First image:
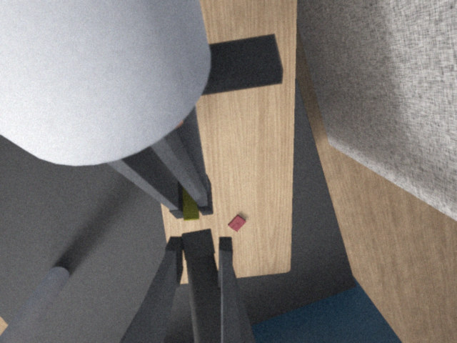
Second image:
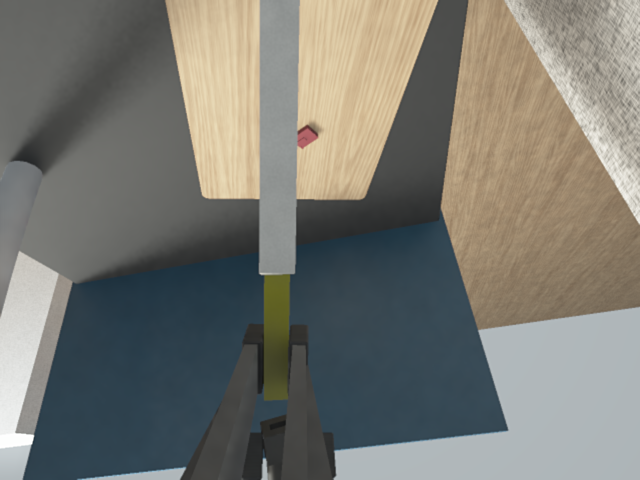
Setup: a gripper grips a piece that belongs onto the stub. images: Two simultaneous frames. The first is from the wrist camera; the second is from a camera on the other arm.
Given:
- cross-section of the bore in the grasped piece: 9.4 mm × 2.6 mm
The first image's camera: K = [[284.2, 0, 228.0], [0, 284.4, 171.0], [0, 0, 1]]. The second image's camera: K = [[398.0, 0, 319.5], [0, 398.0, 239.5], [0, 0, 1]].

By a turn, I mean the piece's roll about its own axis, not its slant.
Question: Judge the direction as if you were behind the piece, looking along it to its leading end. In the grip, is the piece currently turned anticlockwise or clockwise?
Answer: Clockwise
